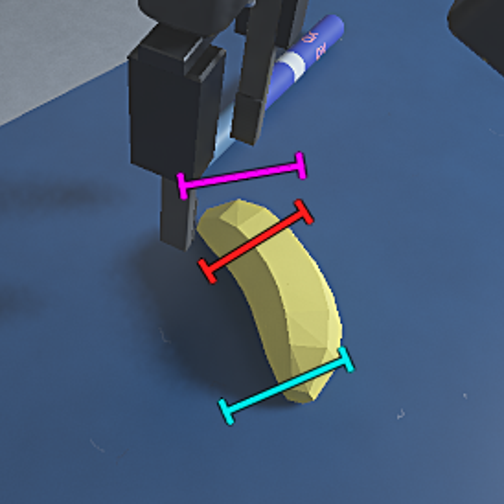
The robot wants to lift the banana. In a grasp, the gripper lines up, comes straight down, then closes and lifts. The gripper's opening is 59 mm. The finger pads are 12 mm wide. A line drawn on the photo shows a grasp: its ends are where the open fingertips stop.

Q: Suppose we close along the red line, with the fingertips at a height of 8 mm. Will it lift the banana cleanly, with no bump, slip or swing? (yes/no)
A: yes
